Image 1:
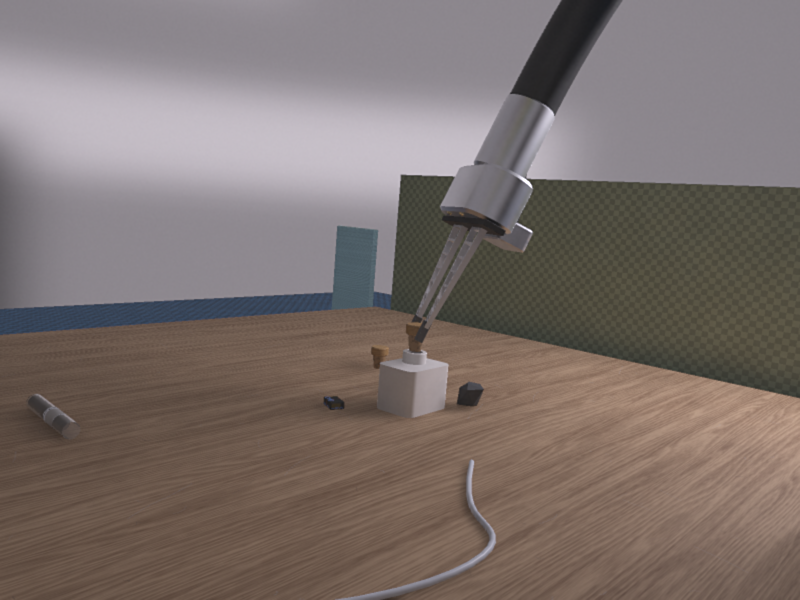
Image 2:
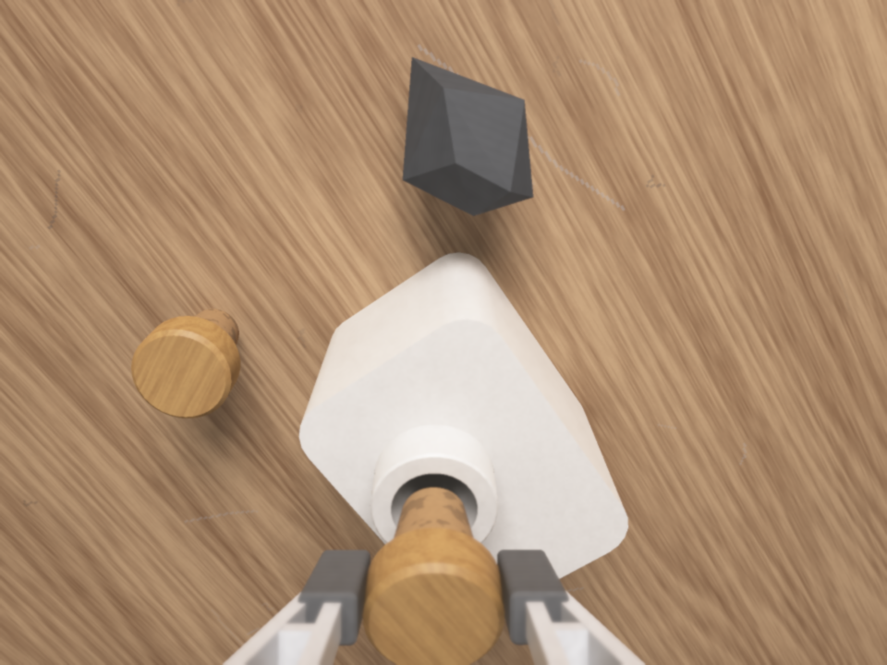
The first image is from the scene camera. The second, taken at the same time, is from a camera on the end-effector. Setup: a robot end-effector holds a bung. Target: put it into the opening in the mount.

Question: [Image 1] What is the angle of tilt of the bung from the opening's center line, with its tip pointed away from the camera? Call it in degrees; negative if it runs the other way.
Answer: 0
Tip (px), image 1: (414, 350)
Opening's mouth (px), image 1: (414, 351)
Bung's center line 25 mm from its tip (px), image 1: (416, 326)
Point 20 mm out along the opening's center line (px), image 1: (416, 332)
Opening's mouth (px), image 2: (434, 510)
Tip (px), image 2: (433, 514)
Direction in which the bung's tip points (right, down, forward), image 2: [-0.02, -0.38, 0.93]
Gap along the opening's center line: 1.2 mm
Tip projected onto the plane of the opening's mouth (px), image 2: (433, 510)
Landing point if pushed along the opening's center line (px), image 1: (414, 351)
